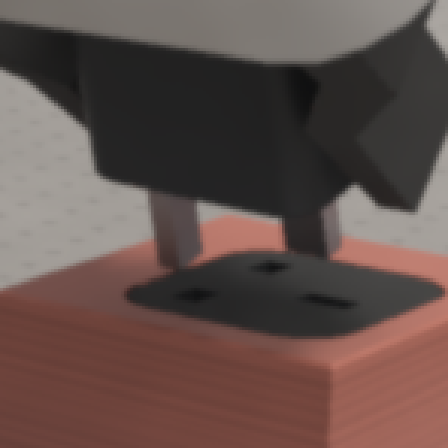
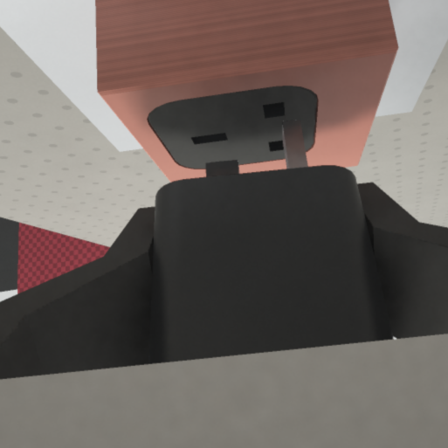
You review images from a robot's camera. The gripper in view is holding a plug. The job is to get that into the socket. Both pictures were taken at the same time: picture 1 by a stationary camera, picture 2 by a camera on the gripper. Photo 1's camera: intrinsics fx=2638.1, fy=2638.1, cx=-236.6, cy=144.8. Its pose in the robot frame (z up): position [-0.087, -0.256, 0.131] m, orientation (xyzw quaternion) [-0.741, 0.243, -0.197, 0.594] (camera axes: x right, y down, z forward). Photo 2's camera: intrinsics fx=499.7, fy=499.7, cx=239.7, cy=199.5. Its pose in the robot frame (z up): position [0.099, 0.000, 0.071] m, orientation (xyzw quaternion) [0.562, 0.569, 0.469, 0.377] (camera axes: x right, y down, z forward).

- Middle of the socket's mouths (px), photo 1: (285, 292)
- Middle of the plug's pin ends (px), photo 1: (272, 241)
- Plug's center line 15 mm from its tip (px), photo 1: (261, 156)
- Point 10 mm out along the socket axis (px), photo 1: (288, 229)
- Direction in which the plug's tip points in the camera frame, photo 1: [0.20, 0.88, 0.42]
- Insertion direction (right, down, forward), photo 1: [0.00, 0.98, 0.22]
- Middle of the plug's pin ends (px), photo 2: (252, 161)
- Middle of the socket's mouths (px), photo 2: (238, 134)
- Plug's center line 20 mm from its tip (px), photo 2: (259, 231)
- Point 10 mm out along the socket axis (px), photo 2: (242, 172)
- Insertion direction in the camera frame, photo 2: [-0.10, -0.96, 0.28]
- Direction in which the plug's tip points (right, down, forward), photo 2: [-0.06, -0.83, 0.55]
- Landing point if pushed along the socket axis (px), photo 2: (249, 133)
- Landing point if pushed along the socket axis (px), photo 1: (270, 288)
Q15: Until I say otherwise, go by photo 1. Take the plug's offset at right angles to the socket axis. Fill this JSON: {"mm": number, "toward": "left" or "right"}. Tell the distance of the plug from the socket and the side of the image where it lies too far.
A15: {"mm": 2.3, "toward": "left"}
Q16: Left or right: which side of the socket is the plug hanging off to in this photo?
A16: left
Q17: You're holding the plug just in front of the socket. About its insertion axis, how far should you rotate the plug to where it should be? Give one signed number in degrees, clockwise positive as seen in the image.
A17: -3°
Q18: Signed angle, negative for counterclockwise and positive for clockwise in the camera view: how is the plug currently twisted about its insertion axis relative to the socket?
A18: 3°
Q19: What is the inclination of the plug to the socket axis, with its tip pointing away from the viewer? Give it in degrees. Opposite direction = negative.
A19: 15
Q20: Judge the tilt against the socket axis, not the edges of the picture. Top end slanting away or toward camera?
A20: toward
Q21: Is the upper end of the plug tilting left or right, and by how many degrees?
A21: Left, 9 degrees
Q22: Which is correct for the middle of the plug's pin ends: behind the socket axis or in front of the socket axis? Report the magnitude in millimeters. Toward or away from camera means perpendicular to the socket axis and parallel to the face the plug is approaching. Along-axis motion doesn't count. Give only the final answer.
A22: Behind, 1.4 mm
